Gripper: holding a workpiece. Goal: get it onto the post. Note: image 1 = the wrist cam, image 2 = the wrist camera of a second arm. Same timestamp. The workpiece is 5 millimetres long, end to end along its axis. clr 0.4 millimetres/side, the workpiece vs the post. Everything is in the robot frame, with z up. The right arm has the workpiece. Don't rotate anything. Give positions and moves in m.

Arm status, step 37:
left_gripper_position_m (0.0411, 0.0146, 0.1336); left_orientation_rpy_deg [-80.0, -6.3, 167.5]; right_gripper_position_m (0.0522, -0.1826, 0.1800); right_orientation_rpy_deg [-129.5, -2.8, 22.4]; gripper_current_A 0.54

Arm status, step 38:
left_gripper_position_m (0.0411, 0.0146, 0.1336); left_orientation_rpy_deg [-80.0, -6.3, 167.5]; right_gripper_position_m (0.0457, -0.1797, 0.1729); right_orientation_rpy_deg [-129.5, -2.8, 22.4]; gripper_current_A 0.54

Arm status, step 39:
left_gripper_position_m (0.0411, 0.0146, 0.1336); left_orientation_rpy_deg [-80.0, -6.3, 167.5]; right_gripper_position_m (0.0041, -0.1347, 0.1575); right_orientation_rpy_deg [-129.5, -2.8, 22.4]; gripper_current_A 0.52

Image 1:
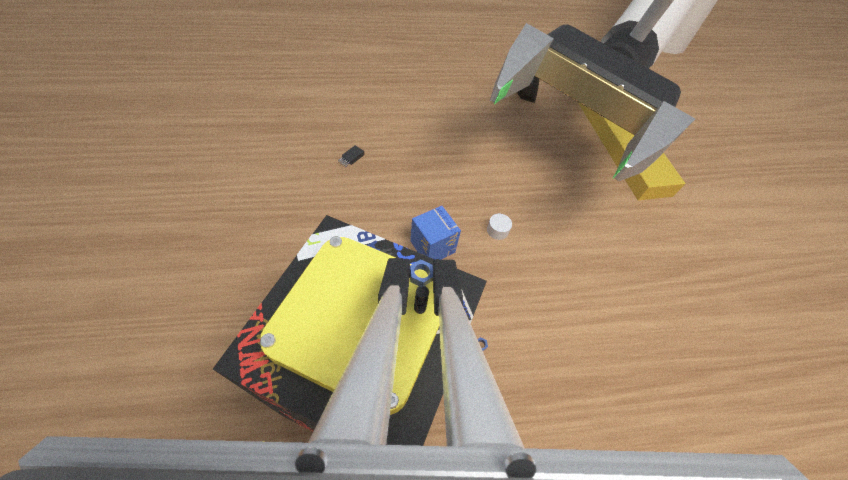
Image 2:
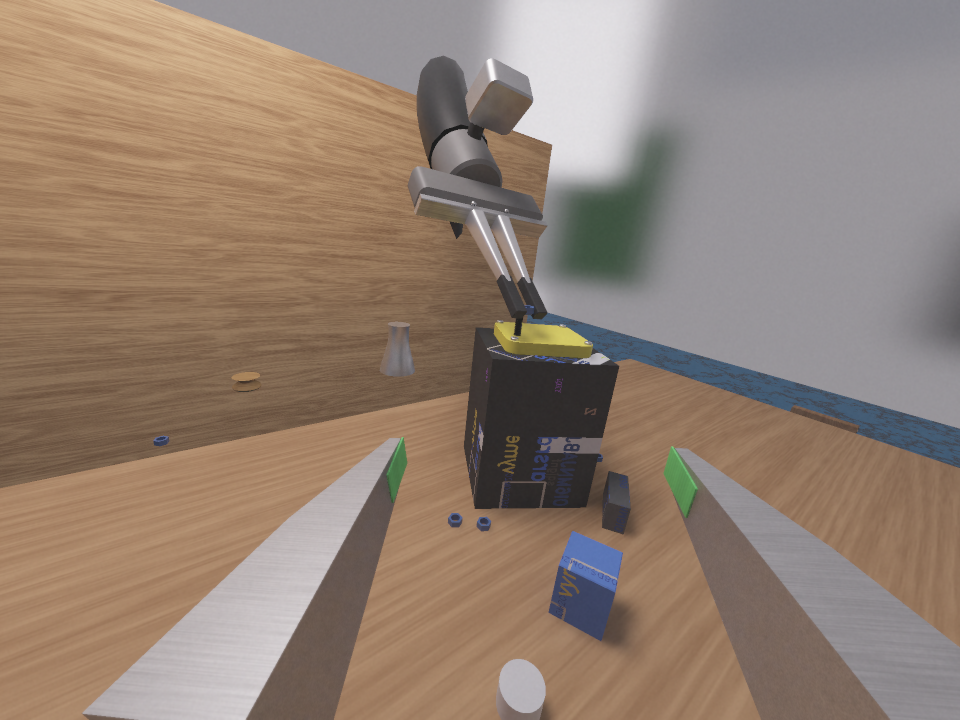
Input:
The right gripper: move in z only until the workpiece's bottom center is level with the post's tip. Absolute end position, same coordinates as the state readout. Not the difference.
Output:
(0.0041, -0.1347, 0.1570)
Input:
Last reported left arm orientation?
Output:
[-80.0, -6.3, 167.5]
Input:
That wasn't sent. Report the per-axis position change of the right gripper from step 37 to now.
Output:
(-0.0481, 0.0479, -0.0225)
